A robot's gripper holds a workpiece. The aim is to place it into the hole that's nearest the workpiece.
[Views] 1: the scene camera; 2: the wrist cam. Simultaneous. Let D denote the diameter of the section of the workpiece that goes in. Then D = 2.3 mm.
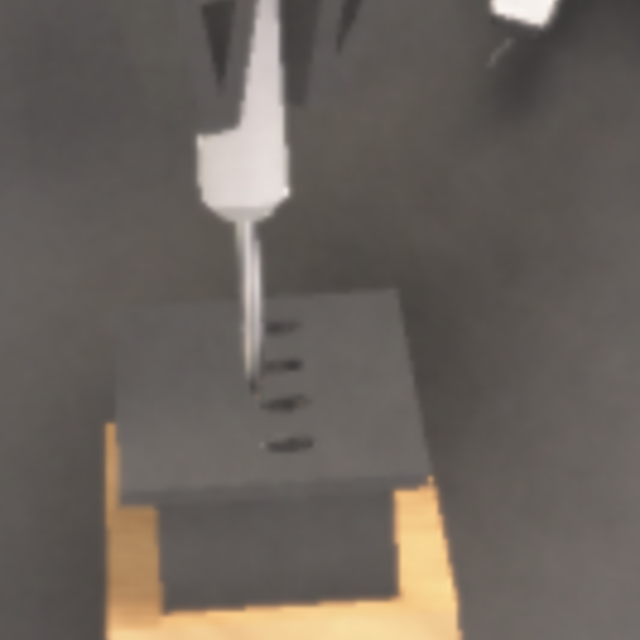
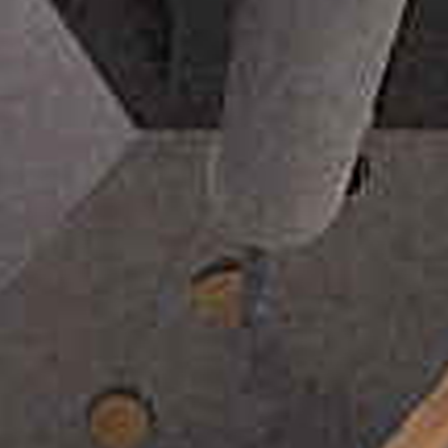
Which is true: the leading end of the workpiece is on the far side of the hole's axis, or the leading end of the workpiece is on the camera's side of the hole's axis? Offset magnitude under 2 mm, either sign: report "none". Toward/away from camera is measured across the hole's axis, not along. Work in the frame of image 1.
none
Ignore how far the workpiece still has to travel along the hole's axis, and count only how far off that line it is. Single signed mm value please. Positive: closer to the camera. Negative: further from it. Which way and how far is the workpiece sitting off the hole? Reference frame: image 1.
-1.2
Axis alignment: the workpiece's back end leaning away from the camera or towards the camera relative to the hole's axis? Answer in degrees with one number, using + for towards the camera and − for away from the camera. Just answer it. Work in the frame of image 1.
0
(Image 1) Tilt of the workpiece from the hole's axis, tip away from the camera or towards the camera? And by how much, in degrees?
0°
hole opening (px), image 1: [284, 402]
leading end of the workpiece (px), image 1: [257, 399]
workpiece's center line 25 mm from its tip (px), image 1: [242, 162]
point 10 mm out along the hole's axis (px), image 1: [278, 308]
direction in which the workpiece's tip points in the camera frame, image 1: [0.06, 0.95, 0.30]
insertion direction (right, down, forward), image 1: [0.06, 0.95, 0.30]
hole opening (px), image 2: [227, 292]
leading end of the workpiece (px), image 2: [243, 326]
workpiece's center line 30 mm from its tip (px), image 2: [293, 103]
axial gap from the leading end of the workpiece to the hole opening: 0.1 mm
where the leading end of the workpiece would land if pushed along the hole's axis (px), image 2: [243, 326]
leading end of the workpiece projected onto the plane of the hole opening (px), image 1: [257, 400]
